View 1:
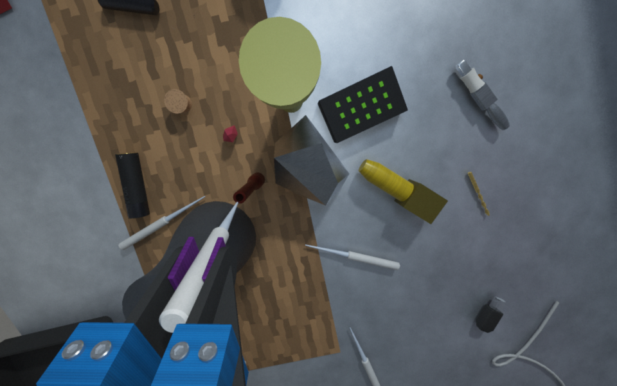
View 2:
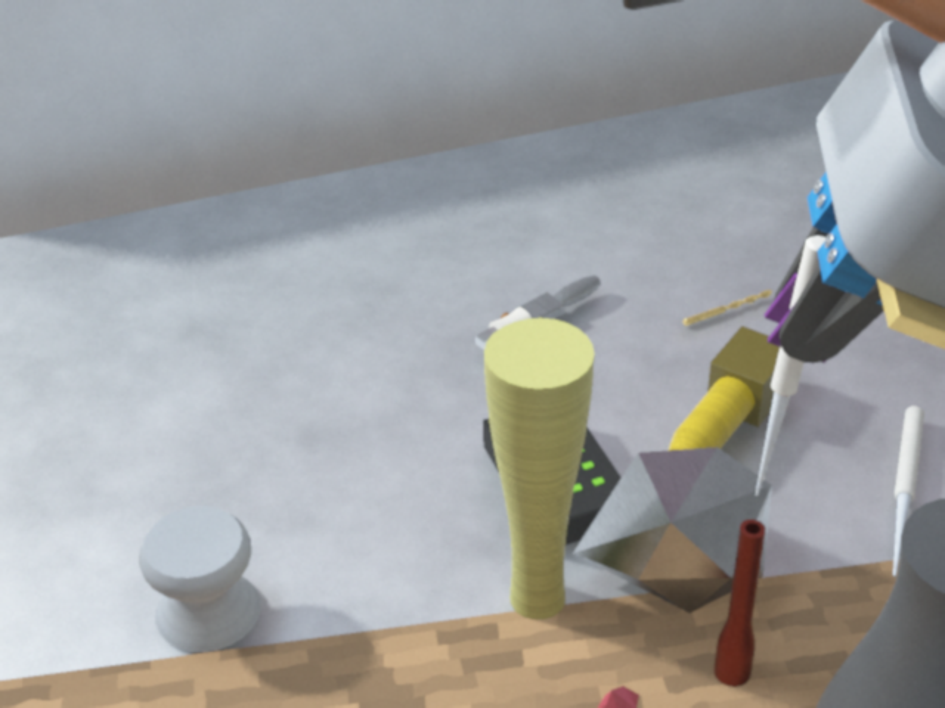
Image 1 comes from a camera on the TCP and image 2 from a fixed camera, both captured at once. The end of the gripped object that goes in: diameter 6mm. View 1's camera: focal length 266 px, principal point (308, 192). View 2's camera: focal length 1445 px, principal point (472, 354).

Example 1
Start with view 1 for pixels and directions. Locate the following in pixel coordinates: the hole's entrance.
(239, 197)

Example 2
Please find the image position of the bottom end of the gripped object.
(237, 202)

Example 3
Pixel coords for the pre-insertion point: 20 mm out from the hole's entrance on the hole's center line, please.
(233, 203)

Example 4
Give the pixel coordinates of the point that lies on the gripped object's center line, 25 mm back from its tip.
(230, 215)

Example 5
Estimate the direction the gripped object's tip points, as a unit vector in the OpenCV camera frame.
[-0.08, -0.29, 0.95]

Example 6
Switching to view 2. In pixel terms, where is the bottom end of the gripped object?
(757, 494)

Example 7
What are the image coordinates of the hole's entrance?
(752, 528)

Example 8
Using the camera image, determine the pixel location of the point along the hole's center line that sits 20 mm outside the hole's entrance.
(757, 493)

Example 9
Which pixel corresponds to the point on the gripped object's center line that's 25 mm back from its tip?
(769, 446)

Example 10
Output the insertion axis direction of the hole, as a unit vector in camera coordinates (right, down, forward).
[0.03, 0.77, 0.64]

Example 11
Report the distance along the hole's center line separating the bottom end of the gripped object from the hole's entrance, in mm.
17.0

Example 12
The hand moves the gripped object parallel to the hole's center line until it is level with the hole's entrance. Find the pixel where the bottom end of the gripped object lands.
(752, 524)

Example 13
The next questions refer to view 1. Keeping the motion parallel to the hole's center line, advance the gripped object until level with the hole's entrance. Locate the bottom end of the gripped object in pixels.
(242, 197)

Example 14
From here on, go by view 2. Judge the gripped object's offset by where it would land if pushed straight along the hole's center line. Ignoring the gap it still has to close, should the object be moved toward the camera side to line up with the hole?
Yes

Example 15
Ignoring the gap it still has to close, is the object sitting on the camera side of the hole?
No

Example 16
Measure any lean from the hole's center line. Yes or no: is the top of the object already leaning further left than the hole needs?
no

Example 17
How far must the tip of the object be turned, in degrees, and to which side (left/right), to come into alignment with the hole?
4 degrees, right

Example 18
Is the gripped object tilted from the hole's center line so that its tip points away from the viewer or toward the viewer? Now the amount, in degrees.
4° toward

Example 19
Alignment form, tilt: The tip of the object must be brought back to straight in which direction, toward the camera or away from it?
The tip must be brought back 4° away from the camera.

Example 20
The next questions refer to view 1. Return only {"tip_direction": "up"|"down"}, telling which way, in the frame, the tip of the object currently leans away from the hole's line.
{"tip_direction": "up"}

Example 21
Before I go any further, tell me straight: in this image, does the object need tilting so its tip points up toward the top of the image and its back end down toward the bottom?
No

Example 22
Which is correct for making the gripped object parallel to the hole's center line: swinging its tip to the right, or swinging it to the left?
Right
